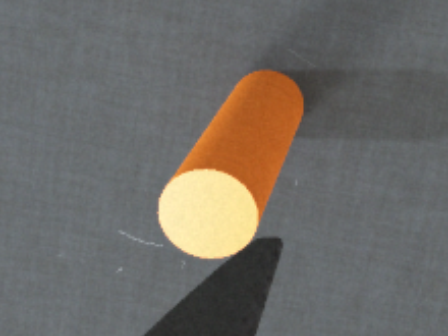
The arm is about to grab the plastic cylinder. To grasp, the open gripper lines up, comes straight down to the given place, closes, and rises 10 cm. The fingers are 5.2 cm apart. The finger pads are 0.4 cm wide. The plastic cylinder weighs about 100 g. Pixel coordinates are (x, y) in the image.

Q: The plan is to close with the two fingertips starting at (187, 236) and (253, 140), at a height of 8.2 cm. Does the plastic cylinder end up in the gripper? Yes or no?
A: Yes
